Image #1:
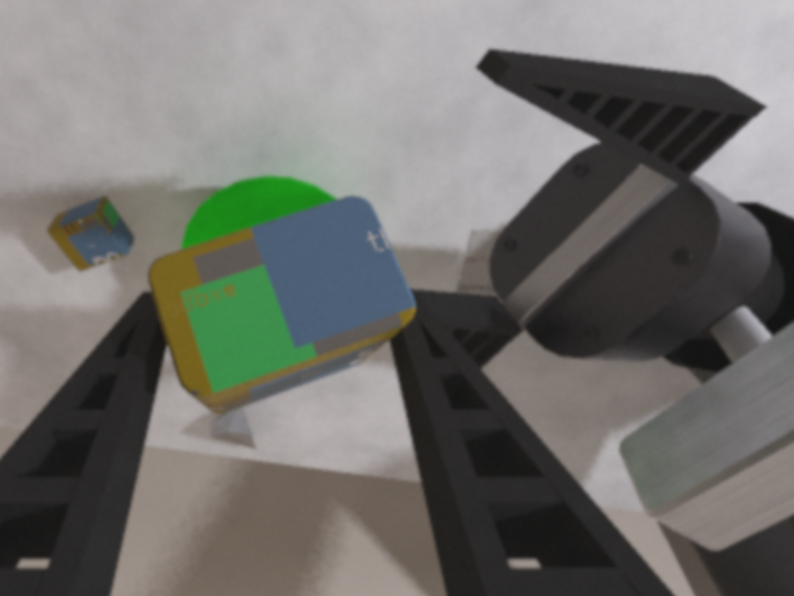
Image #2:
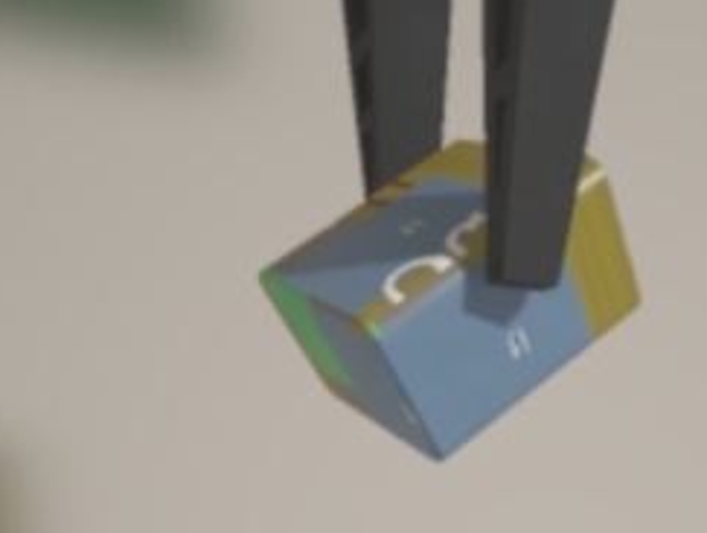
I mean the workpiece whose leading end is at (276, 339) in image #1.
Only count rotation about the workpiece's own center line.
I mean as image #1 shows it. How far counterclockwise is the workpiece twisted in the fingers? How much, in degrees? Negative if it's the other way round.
+19.8
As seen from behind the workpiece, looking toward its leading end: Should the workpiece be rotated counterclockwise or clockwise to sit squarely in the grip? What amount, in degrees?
19.8° clockwise
